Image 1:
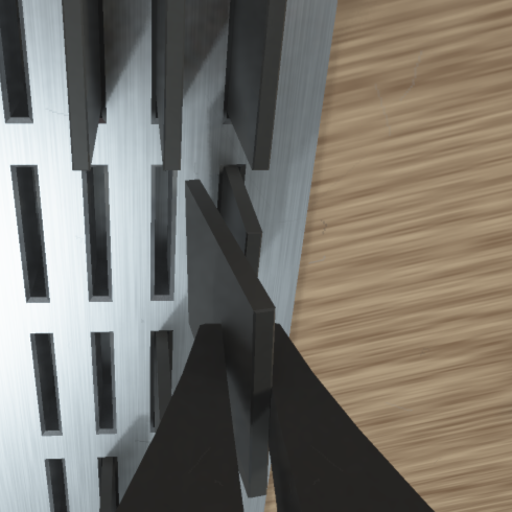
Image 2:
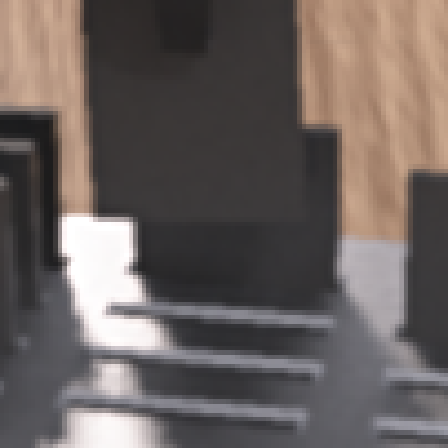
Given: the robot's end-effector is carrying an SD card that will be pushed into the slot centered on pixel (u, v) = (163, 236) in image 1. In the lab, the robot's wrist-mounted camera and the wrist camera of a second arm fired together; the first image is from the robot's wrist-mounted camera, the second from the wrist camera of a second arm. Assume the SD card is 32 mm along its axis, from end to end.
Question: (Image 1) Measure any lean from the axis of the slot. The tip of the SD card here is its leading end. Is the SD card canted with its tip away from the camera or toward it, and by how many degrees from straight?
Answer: Tip away from the camera, 3°

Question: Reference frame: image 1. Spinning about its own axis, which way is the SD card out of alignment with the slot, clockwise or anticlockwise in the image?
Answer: It's out anticlockwise.

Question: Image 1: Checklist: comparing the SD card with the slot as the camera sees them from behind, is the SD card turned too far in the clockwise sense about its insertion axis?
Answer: No

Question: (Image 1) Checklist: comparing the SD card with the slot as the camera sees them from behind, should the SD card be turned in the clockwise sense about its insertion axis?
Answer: Yes

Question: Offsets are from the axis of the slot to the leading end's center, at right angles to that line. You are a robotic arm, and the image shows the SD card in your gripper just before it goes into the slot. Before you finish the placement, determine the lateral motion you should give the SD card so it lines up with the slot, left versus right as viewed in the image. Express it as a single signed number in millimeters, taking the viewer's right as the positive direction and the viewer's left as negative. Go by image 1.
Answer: -4.4 mm

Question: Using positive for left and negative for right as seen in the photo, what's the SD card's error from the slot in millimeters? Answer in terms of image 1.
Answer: -4.4 mm

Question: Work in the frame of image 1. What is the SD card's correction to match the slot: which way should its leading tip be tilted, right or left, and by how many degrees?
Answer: Right, 7 degrees

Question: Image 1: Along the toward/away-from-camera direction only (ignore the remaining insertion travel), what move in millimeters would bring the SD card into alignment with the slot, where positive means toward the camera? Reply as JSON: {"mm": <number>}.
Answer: {"mm": -2.3}

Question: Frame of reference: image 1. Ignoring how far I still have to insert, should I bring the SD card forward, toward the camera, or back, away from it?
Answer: I should bring it back.

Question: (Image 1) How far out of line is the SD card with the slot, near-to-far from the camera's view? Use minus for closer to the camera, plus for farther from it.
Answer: -2.3 mm
